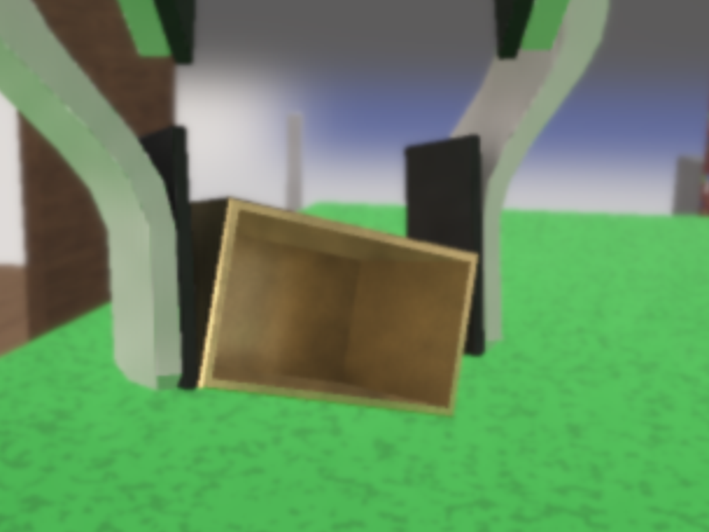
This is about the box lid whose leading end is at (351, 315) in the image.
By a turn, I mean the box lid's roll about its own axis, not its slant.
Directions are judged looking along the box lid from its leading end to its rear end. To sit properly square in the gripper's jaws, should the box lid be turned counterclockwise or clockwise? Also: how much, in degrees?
12.5° counterclockwise
